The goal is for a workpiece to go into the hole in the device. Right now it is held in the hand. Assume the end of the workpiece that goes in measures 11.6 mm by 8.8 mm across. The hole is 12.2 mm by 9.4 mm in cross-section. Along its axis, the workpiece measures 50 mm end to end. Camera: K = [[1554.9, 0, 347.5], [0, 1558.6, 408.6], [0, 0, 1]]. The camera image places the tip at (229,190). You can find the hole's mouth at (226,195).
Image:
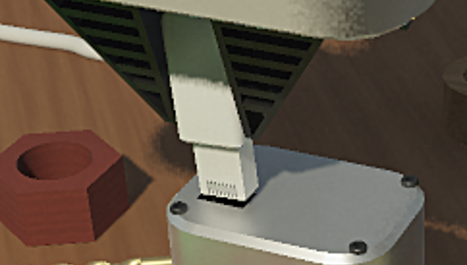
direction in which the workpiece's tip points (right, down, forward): [0.08, 0.79, 0.61]

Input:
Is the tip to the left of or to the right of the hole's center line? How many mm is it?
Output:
1 mm right

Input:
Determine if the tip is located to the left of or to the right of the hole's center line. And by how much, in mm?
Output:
1 mm right
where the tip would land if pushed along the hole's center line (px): (230,196)

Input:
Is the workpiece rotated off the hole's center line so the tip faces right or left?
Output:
right

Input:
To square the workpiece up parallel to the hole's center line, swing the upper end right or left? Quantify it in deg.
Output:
3 degrees right
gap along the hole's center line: 2 mm
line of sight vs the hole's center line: 59 degrees
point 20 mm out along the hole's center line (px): (220,118)

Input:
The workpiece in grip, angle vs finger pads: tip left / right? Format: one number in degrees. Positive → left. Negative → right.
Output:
-4

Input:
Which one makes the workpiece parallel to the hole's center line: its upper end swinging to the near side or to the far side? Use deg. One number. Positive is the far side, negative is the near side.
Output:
-2
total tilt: 4 degrees
